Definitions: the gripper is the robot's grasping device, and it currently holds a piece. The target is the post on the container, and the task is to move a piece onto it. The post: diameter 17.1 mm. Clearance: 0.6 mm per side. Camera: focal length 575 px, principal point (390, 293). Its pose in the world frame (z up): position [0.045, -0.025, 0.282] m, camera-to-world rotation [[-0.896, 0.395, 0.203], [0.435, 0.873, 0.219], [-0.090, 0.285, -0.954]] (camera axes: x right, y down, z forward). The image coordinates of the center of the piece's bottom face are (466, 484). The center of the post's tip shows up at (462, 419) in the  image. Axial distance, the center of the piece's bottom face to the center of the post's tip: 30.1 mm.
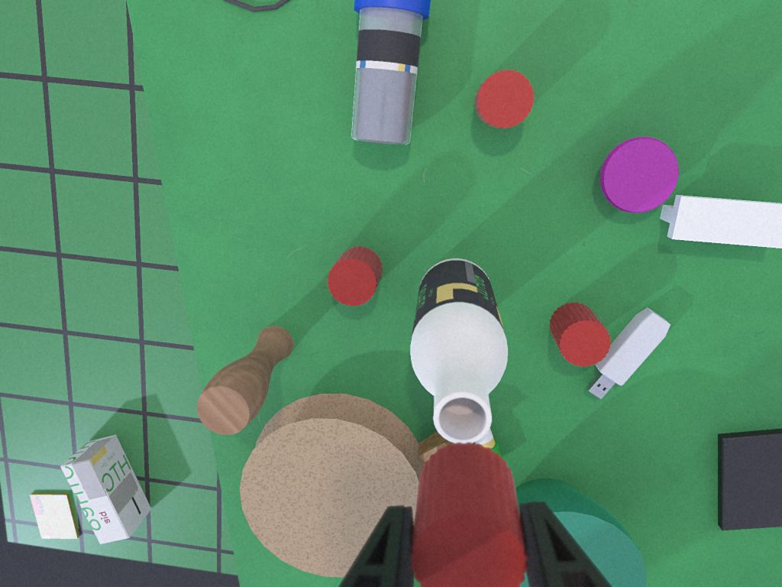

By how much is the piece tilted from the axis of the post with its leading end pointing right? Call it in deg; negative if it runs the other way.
1
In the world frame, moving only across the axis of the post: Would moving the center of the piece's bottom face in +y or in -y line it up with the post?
-y
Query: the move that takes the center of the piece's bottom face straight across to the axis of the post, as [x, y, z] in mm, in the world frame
[-0.5, -1.2, 0.0]
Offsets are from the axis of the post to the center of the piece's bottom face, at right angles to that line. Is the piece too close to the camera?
No.
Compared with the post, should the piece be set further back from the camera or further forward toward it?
Further forward
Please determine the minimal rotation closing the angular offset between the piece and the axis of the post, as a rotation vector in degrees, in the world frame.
[-2, 0, 0]
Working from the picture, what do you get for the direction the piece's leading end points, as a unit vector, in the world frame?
[-0.01, 0.03, -1.00]
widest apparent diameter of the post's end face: 58 px
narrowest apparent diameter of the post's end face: 52 px
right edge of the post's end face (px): (491, 418)
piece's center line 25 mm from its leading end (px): (468, 555)
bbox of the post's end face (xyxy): [433, 392, 491, 444]
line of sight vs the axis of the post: 29 degrees
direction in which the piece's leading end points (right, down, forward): [0.11, -0.26, 0.96]
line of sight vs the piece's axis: 33 degrees
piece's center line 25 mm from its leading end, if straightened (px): (470, 558)
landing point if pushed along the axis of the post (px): (462, 423)
